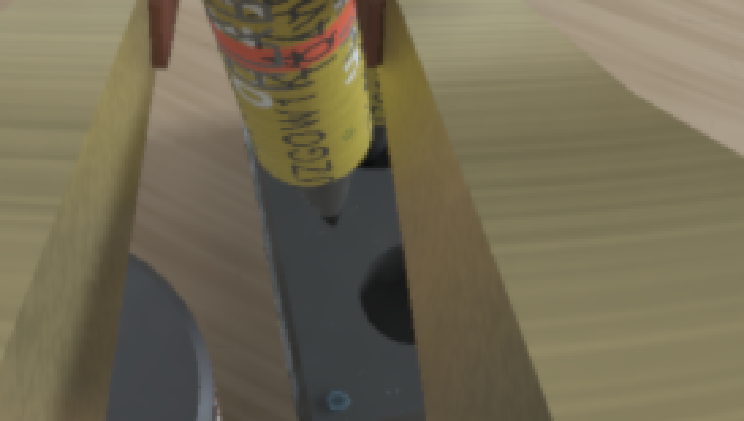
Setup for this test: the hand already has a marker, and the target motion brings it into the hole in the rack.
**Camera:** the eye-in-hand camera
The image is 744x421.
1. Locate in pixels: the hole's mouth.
(415, 293)

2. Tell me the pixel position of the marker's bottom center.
(332, 222)

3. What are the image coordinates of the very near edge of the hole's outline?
(404, 343)

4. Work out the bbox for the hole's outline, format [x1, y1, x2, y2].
[359, 243, 471, 344]

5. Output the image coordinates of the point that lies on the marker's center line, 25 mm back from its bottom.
(320, 170)

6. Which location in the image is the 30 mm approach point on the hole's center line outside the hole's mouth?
(434, 238)

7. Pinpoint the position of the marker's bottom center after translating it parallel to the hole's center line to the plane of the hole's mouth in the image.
(324, 282)

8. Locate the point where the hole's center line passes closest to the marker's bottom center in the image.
(436, 234)

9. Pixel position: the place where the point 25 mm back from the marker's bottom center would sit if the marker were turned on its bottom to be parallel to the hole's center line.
(340, 162)

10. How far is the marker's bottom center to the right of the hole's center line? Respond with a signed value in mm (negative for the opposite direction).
-19.6

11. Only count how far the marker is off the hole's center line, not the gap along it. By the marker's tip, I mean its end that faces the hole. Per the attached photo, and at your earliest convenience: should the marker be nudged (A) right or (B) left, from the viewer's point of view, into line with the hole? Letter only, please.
A

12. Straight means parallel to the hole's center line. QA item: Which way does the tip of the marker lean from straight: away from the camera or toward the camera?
The tip leans 5.1° away from the camera.

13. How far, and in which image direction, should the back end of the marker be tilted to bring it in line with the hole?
6.7° to the right

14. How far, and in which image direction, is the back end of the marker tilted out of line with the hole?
6.7° to the left
